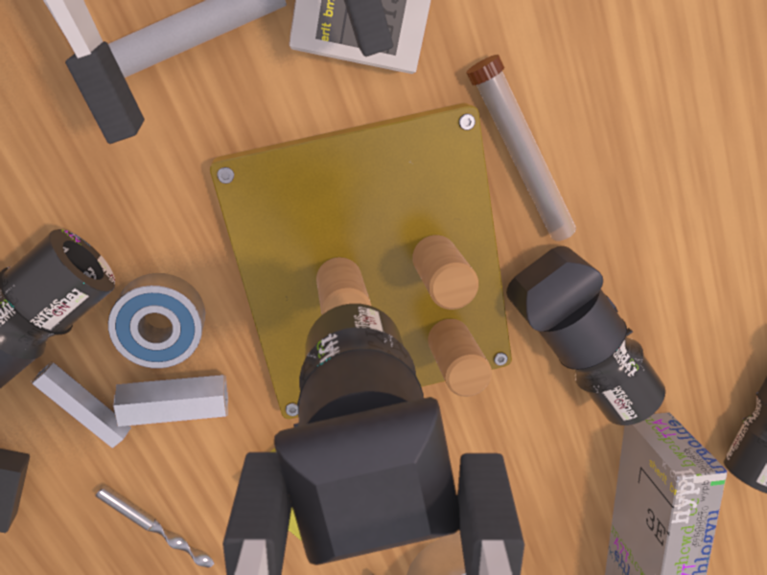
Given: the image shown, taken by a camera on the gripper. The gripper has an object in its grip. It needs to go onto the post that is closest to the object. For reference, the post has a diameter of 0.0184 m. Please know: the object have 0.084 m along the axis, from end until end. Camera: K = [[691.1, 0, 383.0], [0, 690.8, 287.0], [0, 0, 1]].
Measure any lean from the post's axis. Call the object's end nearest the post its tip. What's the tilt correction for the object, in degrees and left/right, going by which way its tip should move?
2° left
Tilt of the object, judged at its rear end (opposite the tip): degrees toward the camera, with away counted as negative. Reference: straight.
5°
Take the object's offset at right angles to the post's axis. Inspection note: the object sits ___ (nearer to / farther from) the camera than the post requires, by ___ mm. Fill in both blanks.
Nearer to, 2.8 mm
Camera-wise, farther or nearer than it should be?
Nearer
